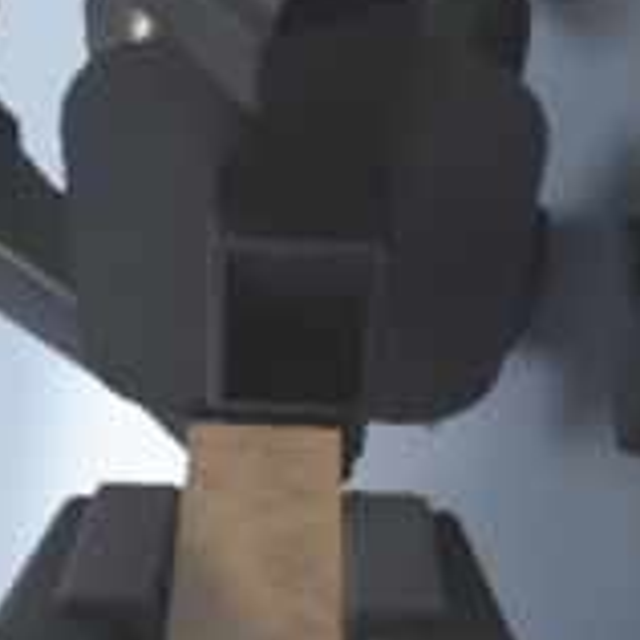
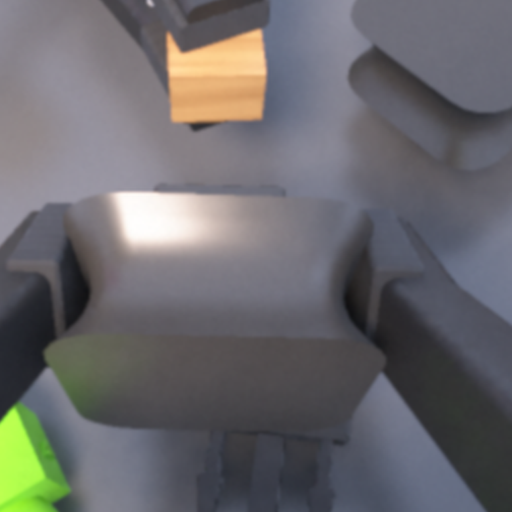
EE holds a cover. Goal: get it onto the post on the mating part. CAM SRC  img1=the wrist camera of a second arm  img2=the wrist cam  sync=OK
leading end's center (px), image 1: (295, 334)
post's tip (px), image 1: (262, 502)
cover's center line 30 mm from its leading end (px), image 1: (301, 144)
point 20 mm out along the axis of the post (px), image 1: (270, 355)
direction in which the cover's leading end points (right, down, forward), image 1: [-0.02, 0.79, -0.61]
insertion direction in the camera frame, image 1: [-0.02, 0.74, -0.67]
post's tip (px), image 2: (217, 99)
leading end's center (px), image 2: (219, 211)
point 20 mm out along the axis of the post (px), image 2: (224, 192)
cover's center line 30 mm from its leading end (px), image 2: (215, 382)
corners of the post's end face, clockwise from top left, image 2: (169, 77), (266, 74), (261, 119), (172, 122)
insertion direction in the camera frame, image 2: [-0.07, -0.89, 0.45]
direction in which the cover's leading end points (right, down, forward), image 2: [0.01, -0.89, 0.45]
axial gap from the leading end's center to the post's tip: 22.2 mm
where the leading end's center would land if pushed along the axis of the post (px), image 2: (211, 107)
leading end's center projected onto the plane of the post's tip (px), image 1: (290, 495)

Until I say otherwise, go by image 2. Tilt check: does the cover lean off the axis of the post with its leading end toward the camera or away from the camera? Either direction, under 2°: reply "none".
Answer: none

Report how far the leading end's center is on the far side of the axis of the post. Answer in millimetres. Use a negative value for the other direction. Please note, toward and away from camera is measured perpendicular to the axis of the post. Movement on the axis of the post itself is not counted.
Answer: 2.2

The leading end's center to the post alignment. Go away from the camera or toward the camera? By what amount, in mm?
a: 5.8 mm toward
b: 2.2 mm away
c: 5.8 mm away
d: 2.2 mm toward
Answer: d

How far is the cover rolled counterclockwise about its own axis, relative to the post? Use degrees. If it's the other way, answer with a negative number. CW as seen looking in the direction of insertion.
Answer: 0

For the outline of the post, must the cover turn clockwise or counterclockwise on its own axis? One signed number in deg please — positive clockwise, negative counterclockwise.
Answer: 0

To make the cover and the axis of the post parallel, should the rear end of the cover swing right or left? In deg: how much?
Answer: right, 5°

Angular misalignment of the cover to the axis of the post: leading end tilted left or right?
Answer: right

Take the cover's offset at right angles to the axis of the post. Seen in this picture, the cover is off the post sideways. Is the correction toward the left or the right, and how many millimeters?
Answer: Toward the right, 1.2 mm

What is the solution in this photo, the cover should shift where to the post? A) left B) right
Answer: B
